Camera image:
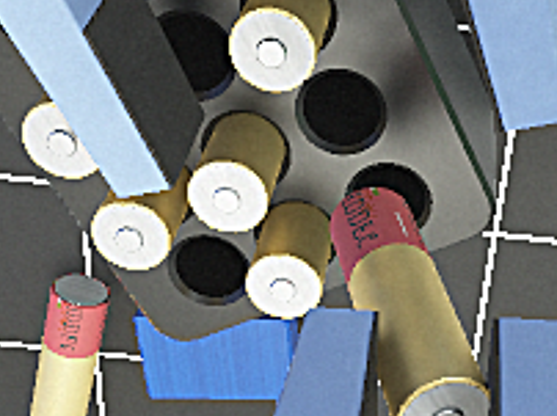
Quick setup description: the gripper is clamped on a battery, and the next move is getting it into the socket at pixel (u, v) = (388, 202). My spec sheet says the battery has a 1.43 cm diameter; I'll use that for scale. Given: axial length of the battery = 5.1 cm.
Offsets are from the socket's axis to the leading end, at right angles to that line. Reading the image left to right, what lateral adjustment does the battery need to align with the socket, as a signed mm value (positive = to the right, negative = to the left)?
+2.8 mm
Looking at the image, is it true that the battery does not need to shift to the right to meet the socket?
No
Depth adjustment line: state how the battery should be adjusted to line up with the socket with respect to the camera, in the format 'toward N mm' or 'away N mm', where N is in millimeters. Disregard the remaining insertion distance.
away 10.4 mm
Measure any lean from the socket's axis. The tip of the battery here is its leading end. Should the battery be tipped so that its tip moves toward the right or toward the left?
Its tip should move toward the right.
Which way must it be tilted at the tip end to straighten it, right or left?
right
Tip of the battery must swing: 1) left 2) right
2
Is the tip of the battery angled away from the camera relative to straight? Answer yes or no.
no
